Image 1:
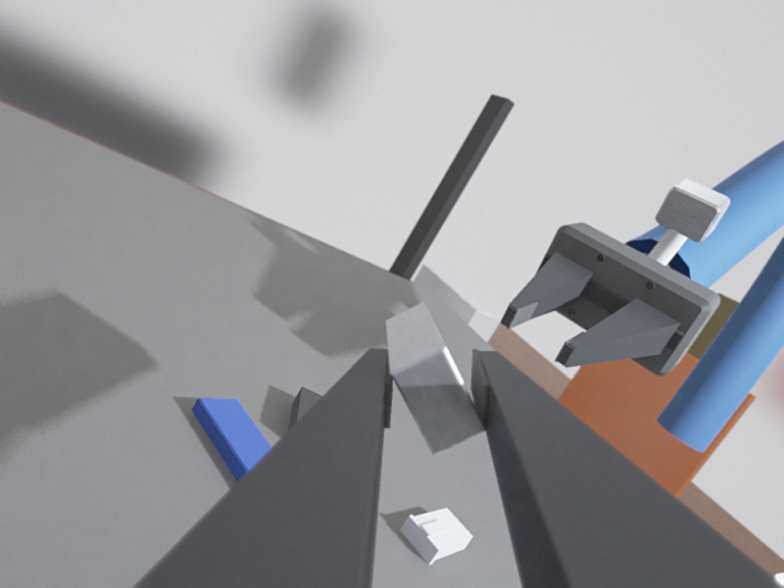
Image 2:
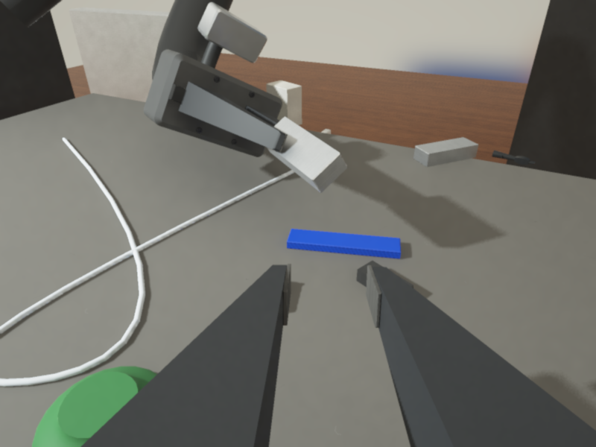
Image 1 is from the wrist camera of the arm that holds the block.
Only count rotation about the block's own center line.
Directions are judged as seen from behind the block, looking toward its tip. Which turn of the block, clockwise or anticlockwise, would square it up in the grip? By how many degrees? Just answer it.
clockwise, 27 degrees
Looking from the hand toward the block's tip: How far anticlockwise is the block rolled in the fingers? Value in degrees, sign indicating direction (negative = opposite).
+27
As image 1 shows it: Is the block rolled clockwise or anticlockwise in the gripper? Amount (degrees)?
anticlockwise, 27 degrees
